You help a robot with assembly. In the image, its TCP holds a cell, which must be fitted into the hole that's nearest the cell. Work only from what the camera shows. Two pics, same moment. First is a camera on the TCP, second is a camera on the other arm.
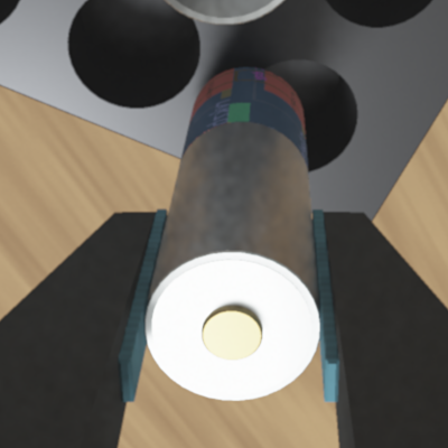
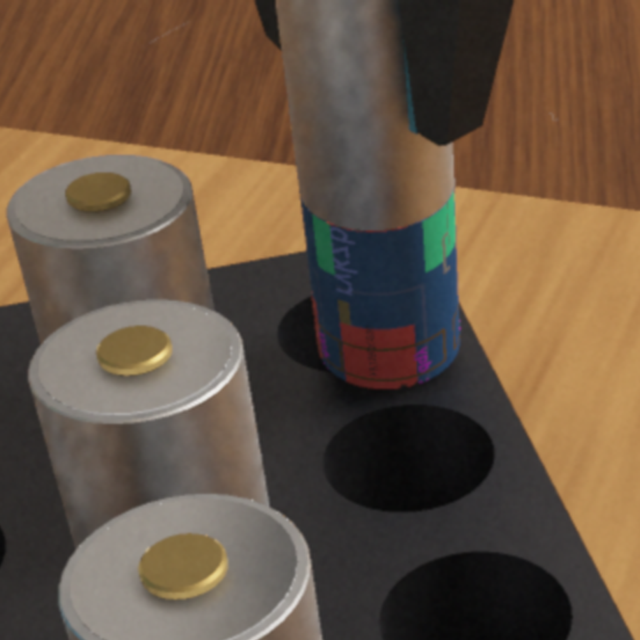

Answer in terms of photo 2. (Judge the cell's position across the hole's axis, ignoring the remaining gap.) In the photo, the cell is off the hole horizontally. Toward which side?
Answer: The right side
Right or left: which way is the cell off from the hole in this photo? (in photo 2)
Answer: It's off to the right.
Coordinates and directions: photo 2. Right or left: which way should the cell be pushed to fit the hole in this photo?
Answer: It should be pushed to the left.
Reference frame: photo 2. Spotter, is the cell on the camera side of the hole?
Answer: Yes
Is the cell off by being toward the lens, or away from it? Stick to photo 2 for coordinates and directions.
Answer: Toward the lens, 8.0 mm.
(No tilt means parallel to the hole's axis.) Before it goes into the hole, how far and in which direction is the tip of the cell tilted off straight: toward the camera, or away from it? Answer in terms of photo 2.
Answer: 6° away from the camera
